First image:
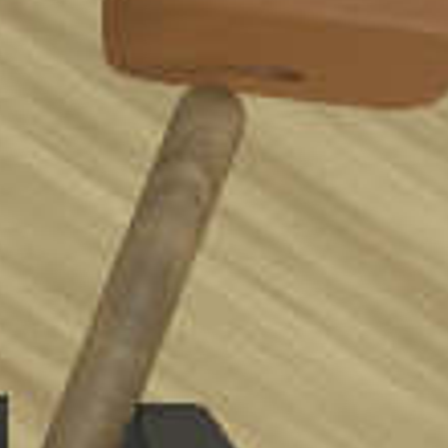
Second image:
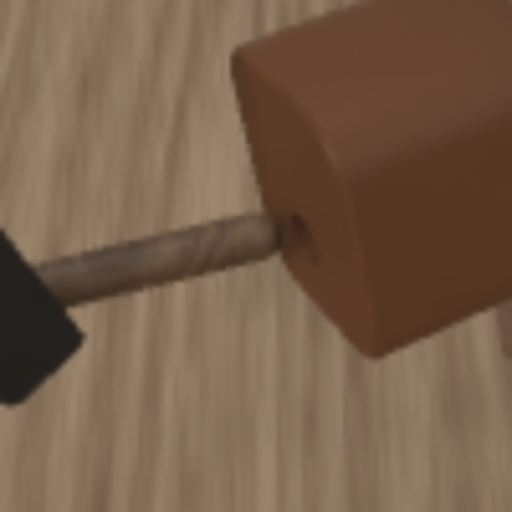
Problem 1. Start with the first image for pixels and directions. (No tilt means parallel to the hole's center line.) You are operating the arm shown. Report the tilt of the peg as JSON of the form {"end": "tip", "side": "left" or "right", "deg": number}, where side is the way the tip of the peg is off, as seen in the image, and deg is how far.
{"end": "tip", "side": "right", "deg": 15}
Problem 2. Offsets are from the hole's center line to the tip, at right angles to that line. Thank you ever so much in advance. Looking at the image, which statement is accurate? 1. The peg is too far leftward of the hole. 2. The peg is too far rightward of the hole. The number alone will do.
1
